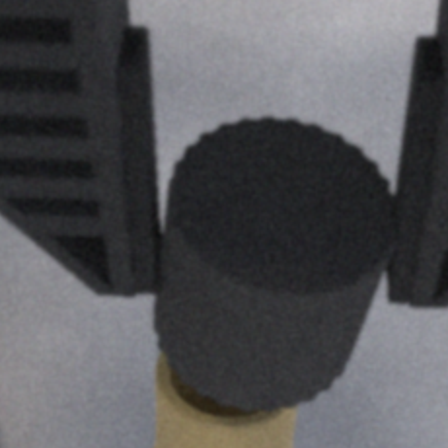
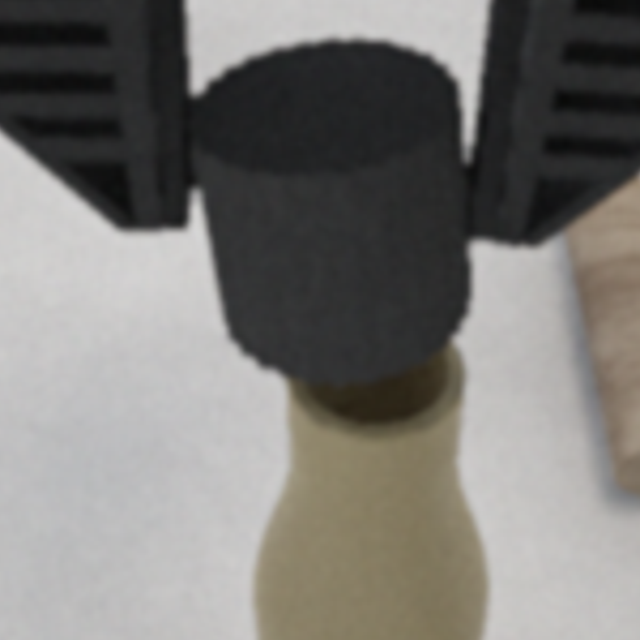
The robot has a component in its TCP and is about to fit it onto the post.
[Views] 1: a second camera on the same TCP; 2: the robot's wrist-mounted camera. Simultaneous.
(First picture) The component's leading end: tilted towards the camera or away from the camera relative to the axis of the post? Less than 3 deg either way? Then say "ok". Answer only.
away
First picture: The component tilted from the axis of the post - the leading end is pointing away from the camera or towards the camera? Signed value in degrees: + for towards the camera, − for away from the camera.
-6
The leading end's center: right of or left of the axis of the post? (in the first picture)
right
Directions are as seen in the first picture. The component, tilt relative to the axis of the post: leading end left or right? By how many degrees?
5 deg left
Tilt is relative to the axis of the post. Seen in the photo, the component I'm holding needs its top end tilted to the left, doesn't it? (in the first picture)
Yes
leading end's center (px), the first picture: (254, 324)
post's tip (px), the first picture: (228, 370)
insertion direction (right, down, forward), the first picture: [-0.06, 0.61, 0.79]
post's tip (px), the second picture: (375, 368)
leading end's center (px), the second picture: (347, 301)
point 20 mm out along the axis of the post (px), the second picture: (378, 193)
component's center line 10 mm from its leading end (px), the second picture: (335, 202)
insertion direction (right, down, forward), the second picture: [0.02, 0.68, 0.73]
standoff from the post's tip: 8 mm
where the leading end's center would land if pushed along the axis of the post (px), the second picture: (347, 366)
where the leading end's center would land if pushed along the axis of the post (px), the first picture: (250, 372)
